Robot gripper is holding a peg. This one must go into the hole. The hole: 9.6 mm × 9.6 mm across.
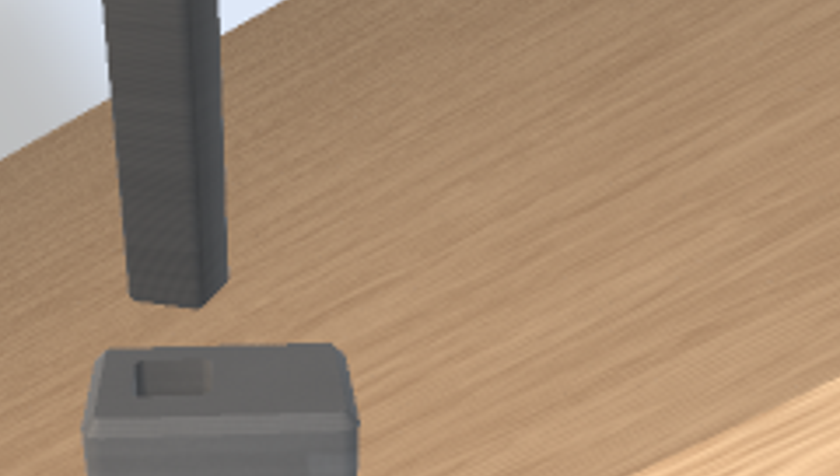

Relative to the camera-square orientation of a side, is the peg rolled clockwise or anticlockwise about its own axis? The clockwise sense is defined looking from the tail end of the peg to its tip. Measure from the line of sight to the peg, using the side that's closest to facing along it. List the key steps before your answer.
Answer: Across its tip, its midline runs from (146, 287) to (213, 296)
Square to the camera, that would run from (143, 293) to (215, 290)
So it's rolled about 24° clockwise
Answer: clockwise
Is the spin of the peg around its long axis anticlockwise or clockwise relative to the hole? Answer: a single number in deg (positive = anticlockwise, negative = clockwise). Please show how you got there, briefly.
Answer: Across its tip, its midline runs from (146, 287) to (213, 296)
Matched to the hole, that would run from (143, 292) to (215, 290)
So it's rolled about 21° clockwise
Answer: -21
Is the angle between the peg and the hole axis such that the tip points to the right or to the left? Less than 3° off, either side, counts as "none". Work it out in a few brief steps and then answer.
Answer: Tip at (179, 291)
20 mm back along its center line: (168, 113)
If it were straight, that would be at (168, 113)
The difference has a component of 0.0 px to the left
At about 9.52 px/mm, that's 0.0 / 9.52 = 0.0 mm
Its tail end leans asin(0.0 / 20) = 0° that way
Answer: none
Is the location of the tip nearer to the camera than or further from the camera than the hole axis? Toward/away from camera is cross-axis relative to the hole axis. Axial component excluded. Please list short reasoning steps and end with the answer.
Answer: Tip at (179, 291), hole at (171, 377)
Gap along the axis ≈ 11.8 mm
Pushed straight in, it lands at (185, 382)
Its miss has a component of 6.3 px nearer to the camera
Scale that way ≈ 3.76 px/mm
Offset = 6.3 / 3.76 = 1.7 mm
Answer: nearer
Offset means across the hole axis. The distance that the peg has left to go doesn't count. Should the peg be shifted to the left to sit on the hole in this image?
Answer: Yes
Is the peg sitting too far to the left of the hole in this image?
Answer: No
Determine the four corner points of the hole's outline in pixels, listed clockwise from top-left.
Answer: (134, 360), (211, 358), (210, 394), (130, 396)
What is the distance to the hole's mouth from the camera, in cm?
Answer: 13.6 cm
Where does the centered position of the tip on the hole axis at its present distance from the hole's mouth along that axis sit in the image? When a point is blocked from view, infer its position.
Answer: (165, 286)
